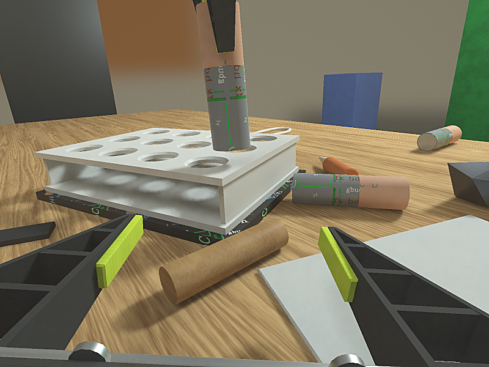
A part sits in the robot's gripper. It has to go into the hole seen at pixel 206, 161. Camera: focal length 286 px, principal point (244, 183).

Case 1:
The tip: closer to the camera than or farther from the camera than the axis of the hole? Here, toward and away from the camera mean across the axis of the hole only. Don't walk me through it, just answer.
Closer

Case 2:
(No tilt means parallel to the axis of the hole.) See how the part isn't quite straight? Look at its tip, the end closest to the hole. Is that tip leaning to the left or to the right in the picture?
Right

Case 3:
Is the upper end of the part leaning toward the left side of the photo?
Yes
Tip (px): (231, 147)
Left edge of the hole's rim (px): (186, 162)
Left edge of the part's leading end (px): (213, 149)
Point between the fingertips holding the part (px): (220, 54)
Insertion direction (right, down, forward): [0.04, 0.94, 0.33]
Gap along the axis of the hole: 9.3 mm
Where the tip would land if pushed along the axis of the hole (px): (232, 164)
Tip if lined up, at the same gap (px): (205, 146)
